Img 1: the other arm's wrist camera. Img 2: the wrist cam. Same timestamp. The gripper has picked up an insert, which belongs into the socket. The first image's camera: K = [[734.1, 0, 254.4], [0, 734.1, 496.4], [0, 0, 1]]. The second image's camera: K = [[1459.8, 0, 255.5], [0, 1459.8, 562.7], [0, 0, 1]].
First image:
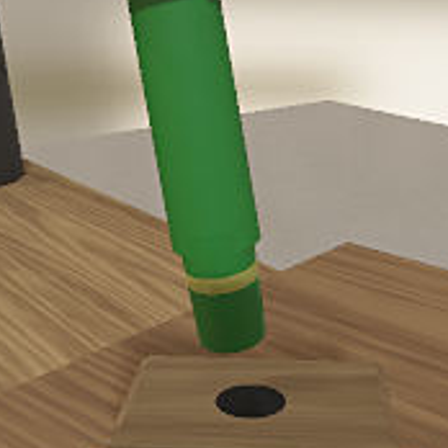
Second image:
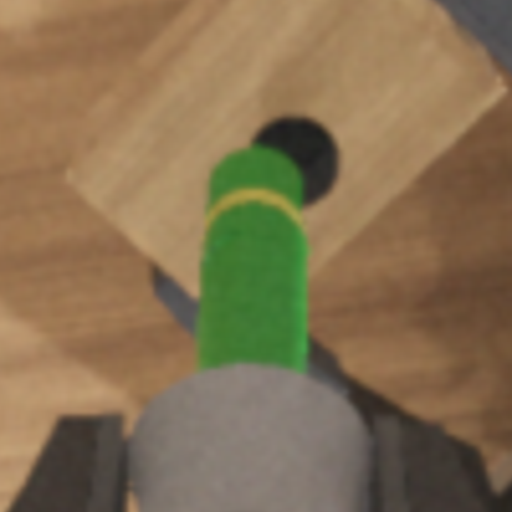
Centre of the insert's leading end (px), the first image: (233, 336)
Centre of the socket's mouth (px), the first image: (250, 400)
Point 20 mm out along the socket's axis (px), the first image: (251, 288)
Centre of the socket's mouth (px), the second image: (293, 163)
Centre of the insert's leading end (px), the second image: (254, 188)
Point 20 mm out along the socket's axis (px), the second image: (297, 218)
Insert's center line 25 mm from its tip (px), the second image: (252, 302)
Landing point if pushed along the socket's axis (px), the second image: (254, 161)
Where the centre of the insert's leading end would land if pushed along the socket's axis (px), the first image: (233, 390)

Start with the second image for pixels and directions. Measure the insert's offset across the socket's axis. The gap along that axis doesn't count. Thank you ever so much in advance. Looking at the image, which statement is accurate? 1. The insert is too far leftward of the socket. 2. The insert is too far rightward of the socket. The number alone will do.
1

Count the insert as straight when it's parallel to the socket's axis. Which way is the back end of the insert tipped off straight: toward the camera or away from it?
The back end is tipped away from the camera.

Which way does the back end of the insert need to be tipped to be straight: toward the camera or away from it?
The back end needs to be tipped toward the camera.

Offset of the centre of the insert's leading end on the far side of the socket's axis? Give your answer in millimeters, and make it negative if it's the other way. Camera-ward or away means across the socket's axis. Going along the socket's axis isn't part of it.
-0.5
